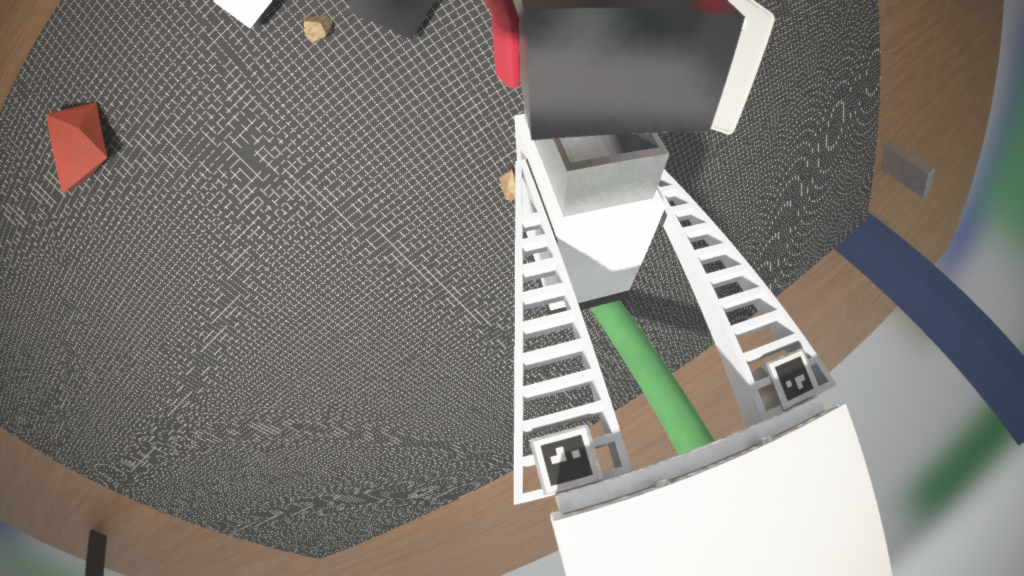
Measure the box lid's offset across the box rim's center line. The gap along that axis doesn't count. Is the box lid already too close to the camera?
Yes

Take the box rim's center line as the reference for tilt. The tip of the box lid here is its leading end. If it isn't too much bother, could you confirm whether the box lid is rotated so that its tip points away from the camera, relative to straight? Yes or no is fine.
No

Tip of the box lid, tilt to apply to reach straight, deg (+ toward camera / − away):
-3°

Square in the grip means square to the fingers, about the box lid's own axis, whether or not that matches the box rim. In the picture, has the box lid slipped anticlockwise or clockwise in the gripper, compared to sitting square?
clockwise

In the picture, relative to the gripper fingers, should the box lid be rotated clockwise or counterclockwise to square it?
It should be rotated counterclockwise.

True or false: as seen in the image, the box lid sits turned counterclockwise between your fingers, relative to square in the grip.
False

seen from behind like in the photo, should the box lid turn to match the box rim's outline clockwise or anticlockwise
anticlockwise

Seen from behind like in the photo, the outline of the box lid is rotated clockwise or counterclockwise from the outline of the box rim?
clockwise
